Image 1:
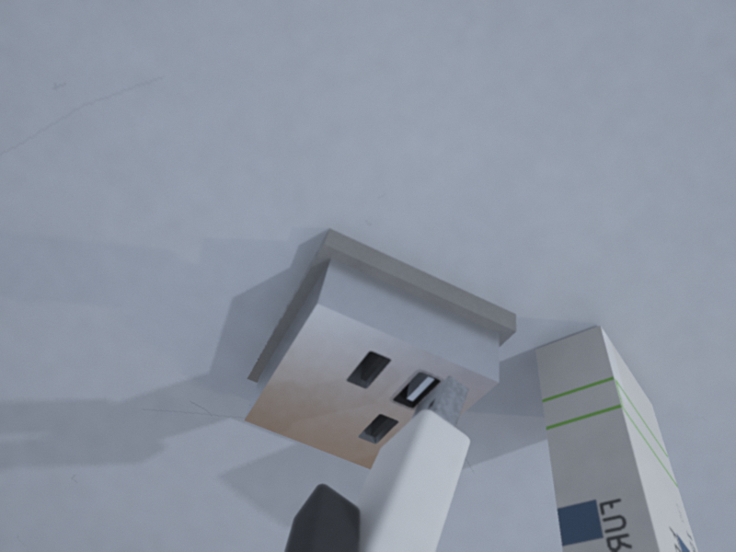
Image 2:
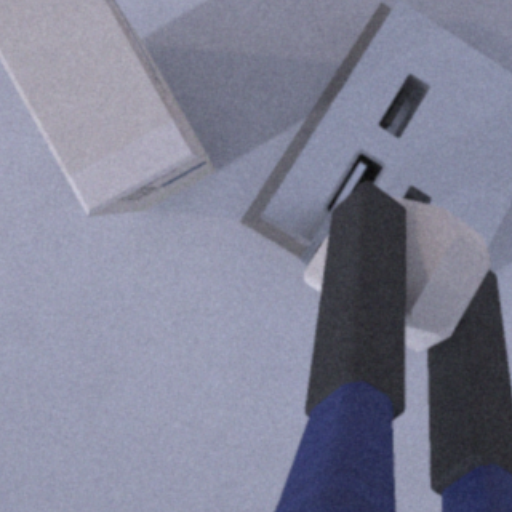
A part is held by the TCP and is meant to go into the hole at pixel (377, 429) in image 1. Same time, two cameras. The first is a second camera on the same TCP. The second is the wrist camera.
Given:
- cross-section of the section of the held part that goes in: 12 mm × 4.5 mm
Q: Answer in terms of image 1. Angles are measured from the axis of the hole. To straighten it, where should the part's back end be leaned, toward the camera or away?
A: It should be leaned away from the camera.
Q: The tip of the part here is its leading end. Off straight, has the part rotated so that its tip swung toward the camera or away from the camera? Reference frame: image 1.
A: Away from the camera
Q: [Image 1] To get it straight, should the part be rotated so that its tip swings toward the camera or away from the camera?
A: Toward the camera
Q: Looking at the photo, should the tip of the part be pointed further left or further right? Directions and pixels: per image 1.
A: It should be pointed further left.
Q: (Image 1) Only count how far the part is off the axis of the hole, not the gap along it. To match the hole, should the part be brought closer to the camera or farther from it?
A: Farther
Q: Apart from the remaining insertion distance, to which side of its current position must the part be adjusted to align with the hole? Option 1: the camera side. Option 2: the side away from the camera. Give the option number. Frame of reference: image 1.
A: 2
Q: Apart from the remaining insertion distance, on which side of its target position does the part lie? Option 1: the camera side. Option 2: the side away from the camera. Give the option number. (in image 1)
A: 1
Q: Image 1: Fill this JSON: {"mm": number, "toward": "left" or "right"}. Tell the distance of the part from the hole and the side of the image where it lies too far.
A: {"mm": 12.5, "toward": "right"}
